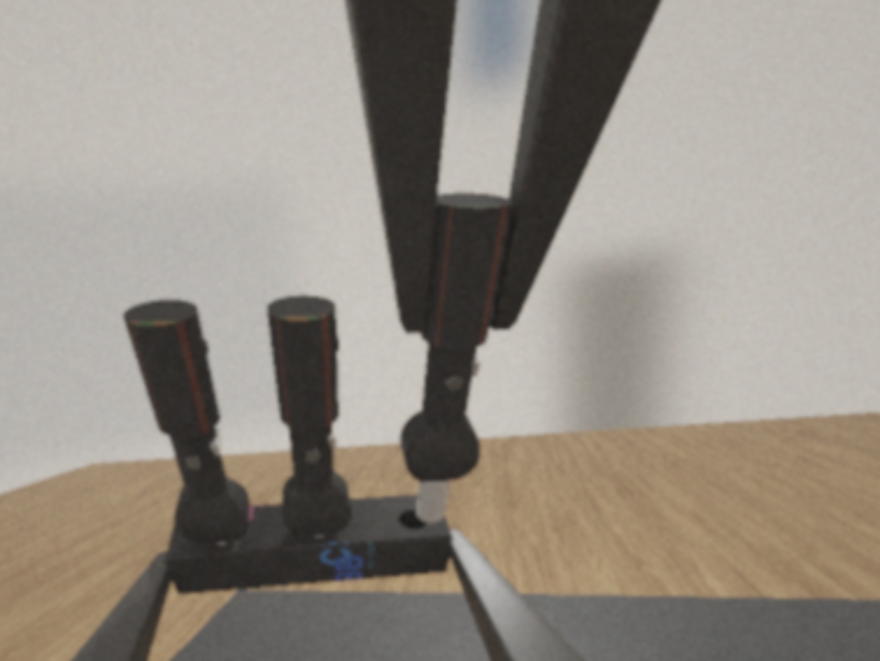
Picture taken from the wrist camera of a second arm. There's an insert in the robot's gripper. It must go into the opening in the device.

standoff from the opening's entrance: 4.8 mm
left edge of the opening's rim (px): x=399, y=517
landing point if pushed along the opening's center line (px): x=428, y=524
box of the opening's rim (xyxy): [399, 509, 427, 529]
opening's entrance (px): x=413, y=519

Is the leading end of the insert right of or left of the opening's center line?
right

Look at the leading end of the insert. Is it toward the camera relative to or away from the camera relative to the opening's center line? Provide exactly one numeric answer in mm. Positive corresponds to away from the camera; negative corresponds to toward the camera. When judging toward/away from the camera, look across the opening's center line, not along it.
-1.5

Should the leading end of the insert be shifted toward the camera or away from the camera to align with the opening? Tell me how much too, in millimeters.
1.5 mm away
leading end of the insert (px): x=430, y=513
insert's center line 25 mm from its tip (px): x=439, y=446
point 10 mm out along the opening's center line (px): x=415, y=495
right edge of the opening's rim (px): x=427, y=520
